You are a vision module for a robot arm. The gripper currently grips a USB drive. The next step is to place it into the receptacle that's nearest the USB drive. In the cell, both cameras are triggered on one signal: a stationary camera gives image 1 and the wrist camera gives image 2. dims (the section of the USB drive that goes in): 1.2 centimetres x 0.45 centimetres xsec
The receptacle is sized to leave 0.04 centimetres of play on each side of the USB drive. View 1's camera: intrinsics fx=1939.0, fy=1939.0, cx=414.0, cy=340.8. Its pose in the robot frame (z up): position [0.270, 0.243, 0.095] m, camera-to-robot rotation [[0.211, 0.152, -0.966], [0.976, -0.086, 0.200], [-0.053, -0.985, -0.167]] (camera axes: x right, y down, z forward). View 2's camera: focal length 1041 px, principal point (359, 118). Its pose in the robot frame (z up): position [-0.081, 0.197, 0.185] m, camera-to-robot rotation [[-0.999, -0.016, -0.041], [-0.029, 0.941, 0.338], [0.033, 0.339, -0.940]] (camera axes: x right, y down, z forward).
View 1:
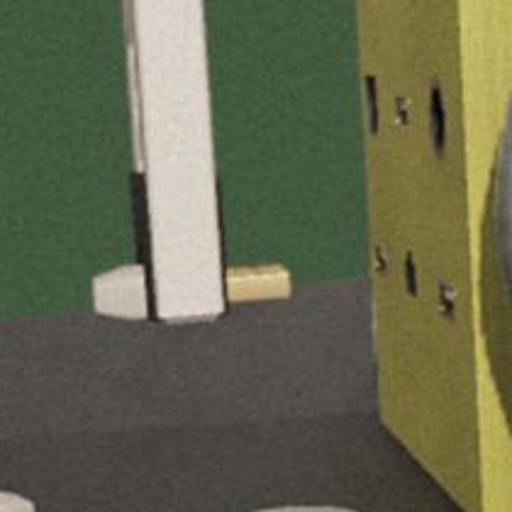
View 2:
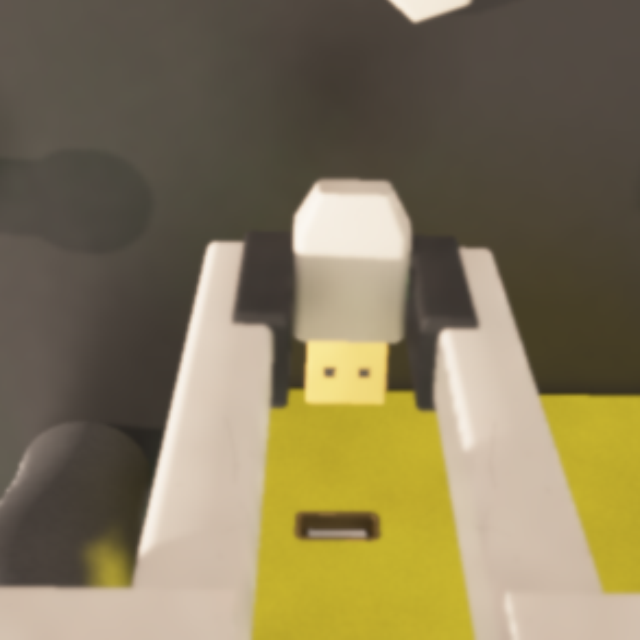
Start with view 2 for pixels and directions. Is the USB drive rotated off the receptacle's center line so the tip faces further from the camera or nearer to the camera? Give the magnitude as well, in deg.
0°
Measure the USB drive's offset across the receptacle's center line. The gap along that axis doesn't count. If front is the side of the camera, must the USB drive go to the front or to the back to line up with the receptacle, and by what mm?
To the back, 6.3 mm.
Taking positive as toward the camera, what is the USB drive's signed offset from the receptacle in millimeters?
+6.3 mm
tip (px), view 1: (285, 281)
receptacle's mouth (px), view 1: (446, 301)
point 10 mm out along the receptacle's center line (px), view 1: (395, 305)
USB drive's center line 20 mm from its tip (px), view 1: (178, 289)
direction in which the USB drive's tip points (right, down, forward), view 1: [0.98, -0.08, 0.19]
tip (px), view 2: (345, 395)
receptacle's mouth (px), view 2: (337, 525)
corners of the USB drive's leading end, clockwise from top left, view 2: (306, 386), (382, 388), (384, 405), (306, 403)
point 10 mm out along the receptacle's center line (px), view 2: (339, 477)
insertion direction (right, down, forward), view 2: [-0.05, 0.94, 0.34]
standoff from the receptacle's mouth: 30.5 mm
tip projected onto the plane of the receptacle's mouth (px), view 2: (337, 552)
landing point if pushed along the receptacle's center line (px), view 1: (445, 268)
